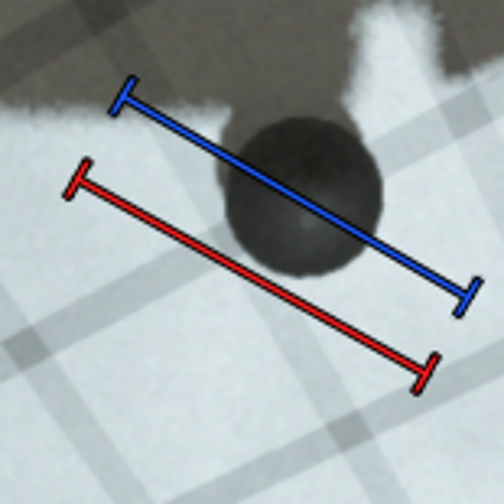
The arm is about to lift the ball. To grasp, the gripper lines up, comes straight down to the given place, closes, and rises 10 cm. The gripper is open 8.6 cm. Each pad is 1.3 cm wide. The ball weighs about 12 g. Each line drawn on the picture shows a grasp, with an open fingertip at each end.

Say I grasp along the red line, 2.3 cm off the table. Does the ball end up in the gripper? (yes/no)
no
